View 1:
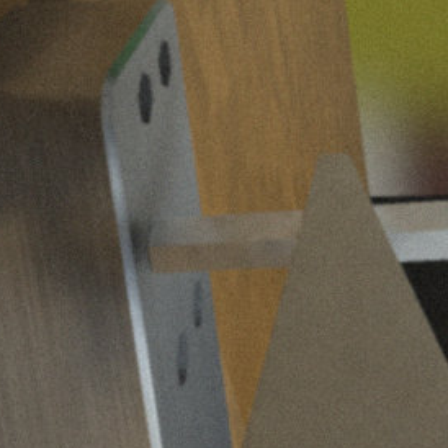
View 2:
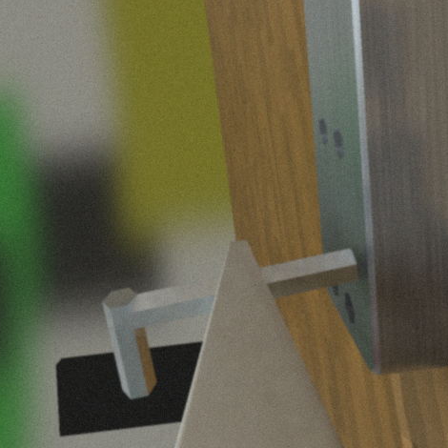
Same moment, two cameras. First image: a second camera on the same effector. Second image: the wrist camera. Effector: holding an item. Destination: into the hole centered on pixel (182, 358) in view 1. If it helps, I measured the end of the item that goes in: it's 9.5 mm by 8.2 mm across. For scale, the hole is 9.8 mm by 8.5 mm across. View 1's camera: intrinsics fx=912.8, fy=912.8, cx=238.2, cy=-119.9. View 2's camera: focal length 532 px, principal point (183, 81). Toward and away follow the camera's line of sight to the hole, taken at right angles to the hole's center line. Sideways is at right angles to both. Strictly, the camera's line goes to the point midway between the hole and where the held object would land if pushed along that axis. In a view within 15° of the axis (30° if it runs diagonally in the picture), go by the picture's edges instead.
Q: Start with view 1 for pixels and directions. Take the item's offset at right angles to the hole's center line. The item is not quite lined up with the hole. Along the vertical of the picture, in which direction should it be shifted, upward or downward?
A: Downward
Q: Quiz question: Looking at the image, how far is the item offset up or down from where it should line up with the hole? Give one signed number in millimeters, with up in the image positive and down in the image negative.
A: +17.8 mm
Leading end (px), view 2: (353, 264)
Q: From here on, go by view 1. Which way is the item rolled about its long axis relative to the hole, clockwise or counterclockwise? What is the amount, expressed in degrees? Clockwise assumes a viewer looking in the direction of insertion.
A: Clockwise, 1°
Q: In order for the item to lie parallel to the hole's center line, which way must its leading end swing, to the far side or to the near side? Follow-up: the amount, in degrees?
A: Near side, 5°
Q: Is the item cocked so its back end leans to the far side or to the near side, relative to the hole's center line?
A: Near side
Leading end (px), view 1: (154, 245)
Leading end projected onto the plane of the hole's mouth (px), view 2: (359, 263)
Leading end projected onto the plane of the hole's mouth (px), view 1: (145, 246)
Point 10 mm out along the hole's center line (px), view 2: (303, 147)
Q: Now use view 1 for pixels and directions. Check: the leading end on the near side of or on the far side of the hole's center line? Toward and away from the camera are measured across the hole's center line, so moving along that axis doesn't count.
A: Near side
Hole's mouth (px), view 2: (338, 143)
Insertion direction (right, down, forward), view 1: [-0.98, 0.08, 0.16]
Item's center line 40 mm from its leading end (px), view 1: (397, 232)
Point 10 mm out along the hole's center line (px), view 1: (235, 358)
